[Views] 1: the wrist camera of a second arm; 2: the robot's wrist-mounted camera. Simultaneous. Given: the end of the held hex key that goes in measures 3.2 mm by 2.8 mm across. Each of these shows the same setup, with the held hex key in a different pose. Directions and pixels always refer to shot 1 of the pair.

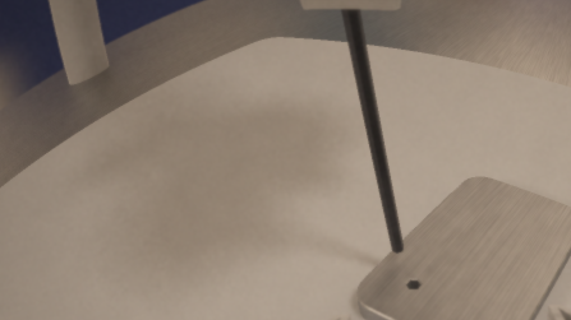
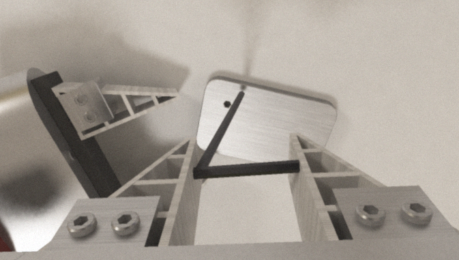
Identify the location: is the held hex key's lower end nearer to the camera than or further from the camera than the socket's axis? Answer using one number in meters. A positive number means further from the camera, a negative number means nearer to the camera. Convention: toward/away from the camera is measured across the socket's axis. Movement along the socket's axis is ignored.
0.009
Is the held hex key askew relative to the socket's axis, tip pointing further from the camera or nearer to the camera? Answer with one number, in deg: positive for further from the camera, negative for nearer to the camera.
5
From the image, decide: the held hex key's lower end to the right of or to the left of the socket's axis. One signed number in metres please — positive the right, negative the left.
-0.004
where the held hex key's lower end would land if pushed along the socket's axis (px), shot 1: (398, 258)
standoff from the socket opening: 0.003 m

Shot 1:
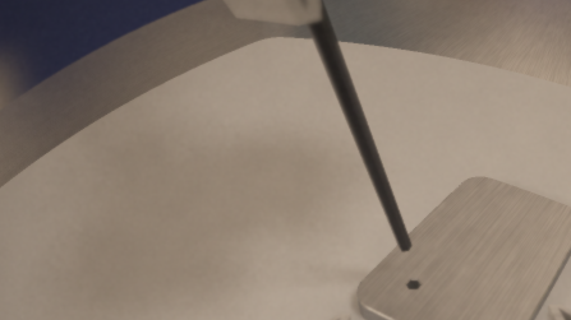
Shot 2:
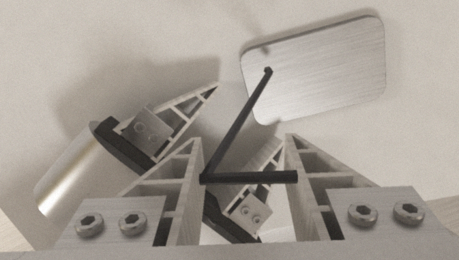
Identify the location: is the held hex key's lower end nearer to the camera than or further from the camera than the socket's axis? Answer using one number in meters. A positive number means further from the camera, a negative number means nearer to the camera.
0.002
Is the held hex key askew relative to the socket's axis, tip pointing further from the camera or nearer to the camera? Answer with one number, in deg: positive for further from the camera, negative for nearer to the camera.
17
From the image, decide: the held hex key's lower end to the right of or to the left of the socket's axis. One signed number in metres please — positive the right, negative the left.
-0.002
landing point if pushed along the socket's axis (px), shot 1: (406, 278)
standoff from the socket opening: 0.010 m

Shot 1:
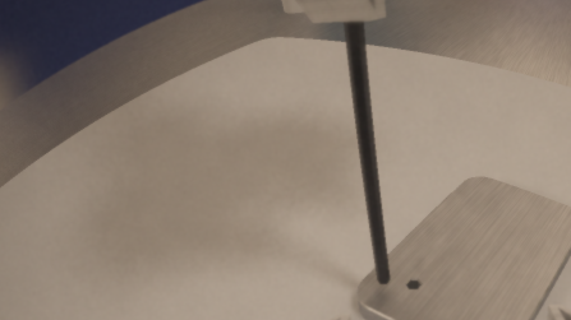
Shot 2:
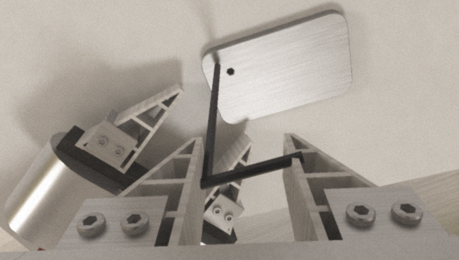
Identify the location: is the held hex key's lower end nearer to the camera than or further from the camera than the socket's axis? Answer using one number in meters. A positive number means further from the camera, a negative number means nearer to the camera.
0.000
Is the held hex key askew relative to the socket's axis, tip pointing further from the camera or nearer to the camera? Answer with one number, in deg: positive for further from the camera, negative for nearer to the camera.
1
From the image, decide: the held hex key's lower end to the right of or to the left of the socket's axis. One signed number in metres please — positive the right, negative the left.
-0.007
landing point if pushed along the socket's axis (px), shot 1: (384, 286)
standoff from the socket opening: 0.002 m

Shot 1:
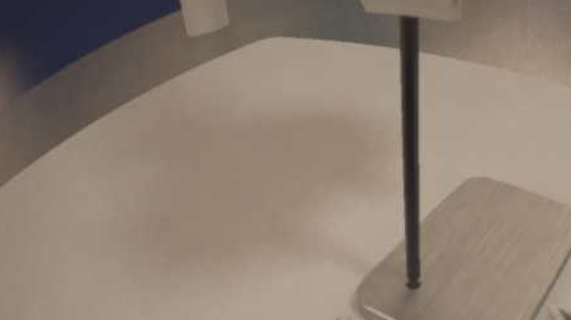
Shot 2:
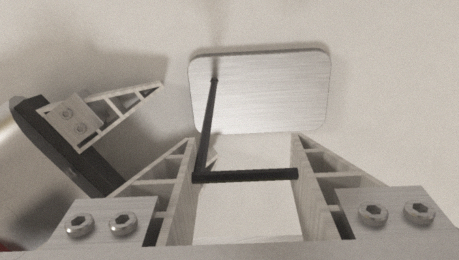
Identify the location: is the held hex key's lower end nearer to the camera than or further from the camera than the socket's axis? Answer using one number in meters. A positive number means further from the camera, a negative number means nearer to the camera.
0.000
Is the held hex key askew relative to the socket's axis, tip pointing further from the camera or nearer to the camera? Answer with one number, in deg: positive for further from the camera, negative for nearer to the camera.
0
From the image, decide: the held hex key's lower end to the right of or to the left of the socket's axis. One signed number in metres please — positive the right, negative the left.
0.000
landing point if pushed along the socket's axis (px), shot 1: (413, 283)
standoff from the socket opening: 0.002 m

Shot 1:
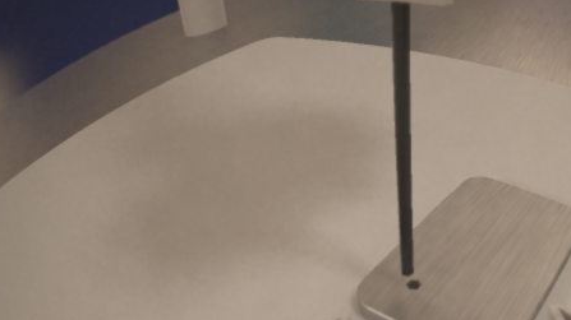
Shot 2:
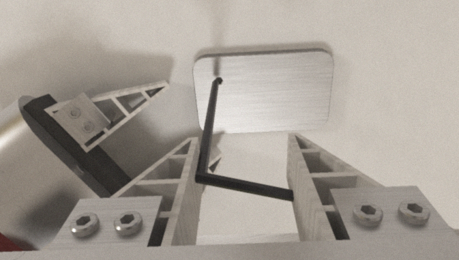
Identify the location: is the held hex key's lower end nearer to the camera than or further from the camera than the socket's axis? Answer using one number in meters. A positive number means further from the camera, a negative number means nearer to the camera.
-0.001
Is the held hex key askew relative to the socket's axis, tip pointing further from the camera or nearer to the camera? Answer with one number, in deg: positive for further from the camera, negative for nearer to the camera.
0
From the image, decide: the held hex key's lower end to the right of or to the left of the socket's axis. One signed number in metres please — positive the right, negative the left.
-0.001
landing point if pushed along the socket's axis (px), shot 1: (407, 285)
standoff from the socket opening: 0.004 m

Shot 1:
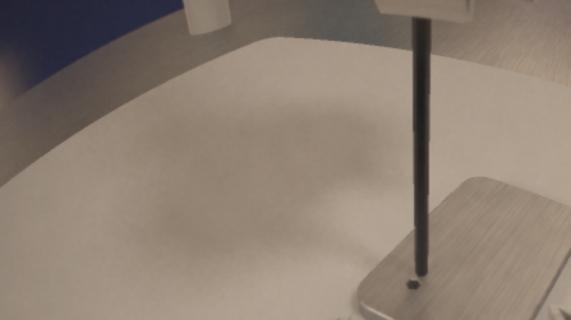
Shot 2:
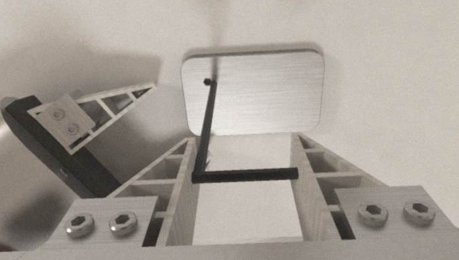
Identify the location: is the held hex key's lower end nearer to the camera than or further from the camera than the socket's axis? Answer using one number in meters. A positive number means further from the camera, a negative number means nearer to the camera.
0.002
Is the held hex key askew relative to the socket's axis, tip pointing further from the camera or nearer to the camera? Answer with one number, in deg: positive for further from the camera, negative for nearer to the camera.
0
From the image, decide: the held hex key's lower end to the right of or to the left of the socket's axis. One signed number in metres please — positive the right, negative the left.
0.002
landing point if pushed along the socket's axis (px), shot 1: (421, 276)
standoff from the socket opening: 0.001 m
